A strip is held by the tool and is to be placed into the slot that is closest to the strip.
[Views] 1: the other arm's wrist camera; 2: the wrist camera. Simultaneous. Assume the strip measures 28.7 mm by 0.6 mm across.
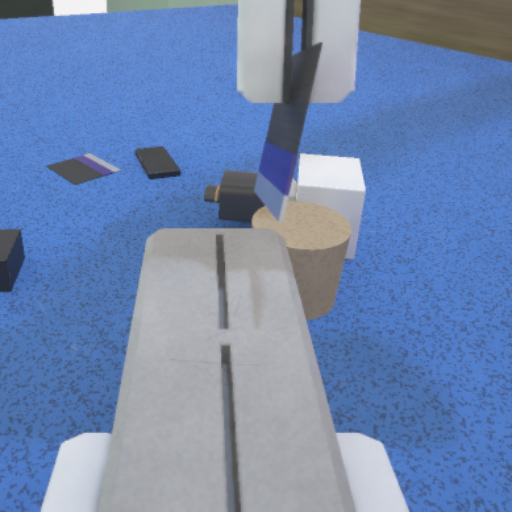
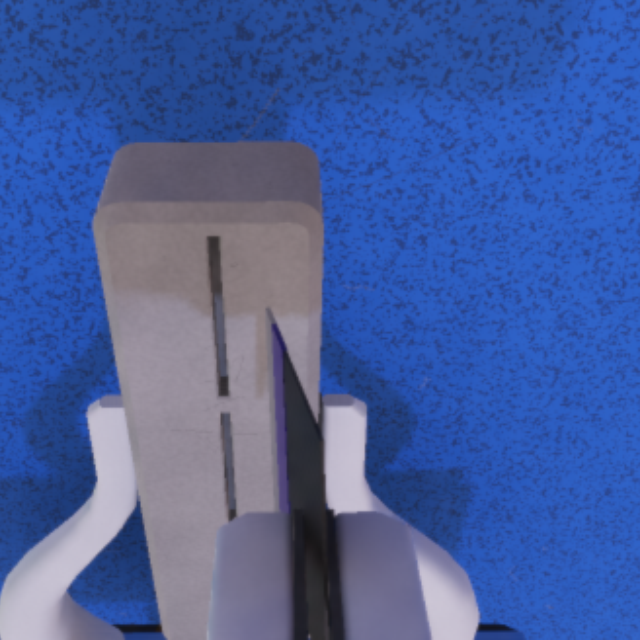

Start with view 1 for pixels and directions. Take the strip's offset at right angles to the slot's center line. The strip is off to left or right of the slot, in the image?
Right
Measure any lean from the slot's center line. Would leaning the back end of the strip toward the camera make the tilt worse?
No
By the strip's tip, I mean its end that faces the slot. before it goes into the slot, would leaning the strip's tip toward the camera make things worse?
yes
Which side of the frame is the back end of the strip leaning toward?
Right
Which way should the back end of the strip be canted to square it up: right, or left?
It should be canted left.
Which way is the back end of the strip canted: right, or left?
It's canted right.
